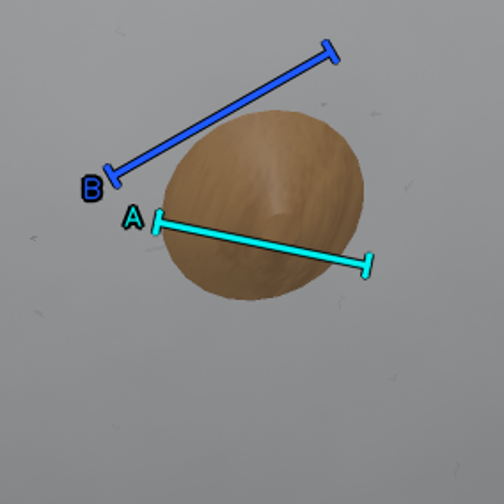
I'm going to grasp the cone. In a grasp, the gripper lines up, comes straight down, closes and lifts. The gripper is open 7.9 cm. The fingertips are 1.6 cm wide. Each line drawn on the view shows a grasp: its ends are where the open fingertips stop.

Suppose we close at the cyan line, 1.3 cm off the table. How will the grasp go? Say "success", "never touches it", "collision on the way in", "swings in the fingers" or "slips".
slips
